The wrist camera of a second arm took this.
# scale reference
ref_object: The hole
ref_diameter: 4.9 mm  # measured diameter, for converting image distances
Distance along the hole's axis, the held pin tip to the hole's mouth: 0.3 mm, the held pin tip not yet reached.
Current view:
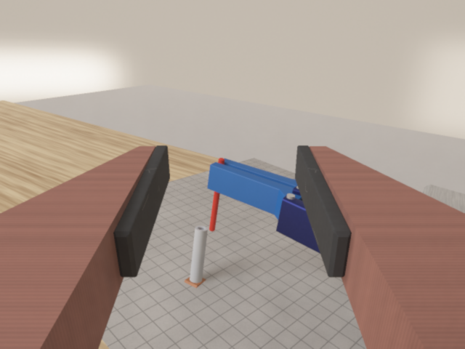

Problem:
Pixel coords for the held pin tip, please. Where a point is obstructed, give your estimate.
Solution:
(211, 230)

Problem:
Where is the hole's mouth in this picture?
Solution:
(201, 228)

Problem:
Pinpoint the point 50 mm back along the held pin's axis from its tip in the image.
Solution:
(220, 164)

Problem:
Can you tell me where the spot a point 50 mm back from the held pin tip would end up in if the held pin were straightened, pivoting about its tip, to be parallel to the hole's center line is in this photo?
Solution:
(219, 162)

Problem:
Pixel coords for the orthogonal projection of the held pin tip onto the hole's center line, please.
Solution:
(201, 227)

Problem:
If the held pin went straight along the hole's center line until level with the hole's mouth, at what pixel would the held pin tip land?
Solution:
(211, 230)

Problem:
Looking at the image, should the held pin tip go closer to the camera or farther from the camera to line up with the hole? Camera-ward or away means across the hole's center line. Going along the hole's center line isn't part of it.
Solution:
Farther

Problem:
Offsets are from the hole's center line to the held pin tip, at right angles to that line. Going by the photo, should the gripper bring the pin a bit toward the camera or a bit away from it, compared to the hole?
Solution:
A bit away from the camera, 2.7 mm.

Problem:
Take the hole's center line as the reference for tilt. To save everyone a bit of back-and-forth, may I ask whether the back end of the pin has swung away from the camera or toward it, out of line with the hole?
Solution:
Toward

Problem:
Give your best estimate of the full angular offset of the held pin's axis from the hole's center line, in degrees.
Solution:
6°
